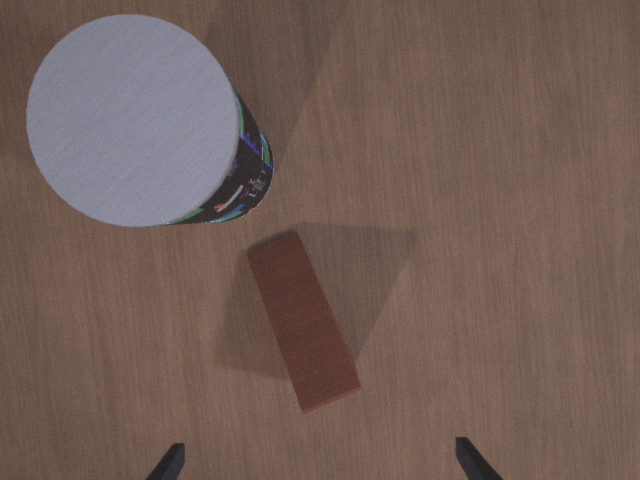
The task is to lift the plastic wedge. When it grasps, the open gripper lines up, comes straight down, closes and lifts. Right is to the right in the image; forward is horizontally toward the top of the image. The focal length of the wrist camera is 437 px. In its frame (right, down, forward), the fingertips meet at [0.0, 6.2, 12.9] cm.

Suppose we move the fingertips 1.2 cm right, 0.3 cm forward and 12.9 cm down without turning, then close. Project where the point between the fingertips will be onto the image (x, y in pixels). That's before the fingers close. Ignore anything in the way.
[338, 328]

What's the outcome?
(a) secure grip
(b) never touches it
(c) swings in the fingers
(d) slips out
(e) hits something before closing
a

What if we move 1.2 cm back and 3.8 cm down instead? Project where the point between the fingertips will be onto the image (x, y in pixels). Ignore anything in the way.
[319, 426]

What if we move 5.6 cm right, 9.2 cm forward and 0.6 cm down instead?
[506, 139]

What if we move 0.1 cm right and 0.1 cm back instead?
[322, 452]

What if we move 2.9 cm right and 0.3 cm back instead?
[419, 459]

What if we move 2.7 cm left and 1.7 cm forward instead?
[226, 392]

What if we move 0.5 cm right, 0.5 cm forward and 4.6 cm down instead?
[331, 374]
